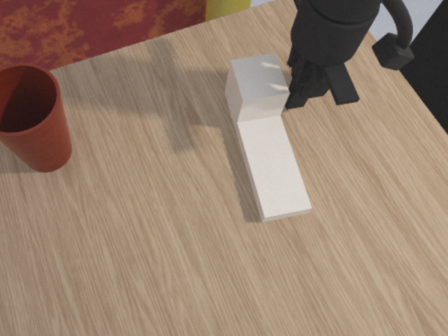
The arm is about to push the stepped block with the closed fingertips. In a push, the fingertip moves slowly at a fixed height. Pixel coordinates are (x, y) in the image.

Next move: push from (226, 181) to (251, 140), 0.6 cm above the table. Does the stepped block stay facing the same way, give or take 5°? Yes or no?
No
